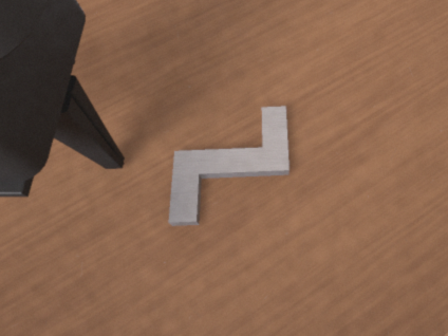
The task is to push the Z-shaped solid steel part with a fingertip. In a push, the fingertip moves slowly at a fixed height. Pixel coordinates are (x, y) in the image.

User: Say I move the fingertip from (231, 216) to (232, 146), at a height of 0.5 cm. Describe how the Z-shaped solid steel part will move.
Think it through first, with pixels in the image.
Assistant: In the image, it goes mostly up.
The center of mass is at (232, 163).
The push's line passes through the center of mass.
Pushing up, through the center of mass, slides it with almost no turn.
Answer: It slides along with almost no turn.
